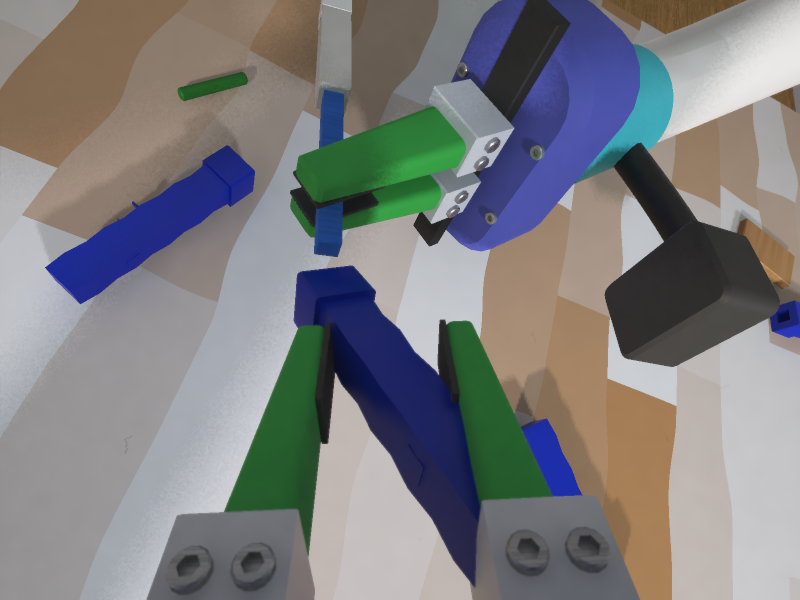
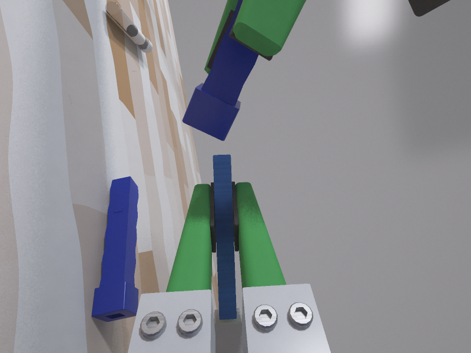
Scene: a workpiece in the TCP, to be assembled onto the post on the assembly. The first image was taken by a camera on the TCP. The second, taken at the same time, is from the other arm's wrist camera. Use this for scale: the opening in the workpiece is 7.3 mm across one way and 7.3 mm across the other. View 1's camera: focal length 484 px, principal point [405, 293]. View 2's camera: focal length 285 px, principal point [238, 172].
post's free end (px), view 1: [327, 249]
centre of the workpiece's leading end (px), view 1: [323, 293]
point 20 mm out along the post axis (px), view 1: [326, 313]
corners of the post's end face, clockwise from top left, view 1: [318, 241], [340, 244], [336, 257], [315, 254]
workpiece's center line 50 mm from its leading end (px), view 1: [419, 422]
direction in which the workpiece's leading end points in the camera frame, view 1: [-0.51, -0.52, 0.69]
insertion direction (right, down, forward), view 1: [-0.06, -0.86, 0.51]
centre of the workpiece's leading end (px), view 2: [205, 126]
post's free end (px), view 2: [221, 154]
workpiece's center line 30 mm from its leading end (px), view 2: [240, 49]
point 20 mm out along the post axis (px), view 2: [219, 102]
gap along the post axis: 11.0 mm
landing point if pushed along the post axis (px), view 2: [207, 155]
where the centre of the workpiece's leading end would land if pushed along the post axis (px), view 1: [324, 261]

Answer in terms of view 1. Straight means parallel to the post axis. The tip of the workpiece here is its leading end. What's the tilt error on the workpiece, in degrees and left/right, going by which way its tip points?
24° left

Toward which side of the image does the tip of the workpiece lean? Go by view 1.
Left

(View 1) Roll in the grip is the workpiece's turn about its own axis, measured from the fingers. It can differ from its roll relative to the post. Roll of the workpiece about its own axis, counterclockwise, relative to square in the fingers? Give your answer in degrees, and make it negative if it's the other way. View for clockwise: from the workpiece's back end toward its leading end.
-12

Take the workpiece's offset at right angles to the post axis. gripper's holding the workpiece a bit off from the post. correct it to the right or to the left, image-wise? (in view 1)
to the right

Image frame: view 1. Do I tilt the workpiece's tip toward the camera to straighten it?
Yes.

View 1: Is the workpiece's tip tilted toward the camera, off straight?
No.

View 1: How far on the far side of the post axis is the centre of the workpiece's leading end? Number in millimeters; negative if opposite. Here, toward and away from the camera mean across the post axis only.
5.6

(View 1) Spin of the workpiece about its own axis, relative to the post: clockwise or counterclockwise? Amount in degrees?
clockwise, 1°

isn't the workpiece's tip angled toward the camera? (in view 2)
no
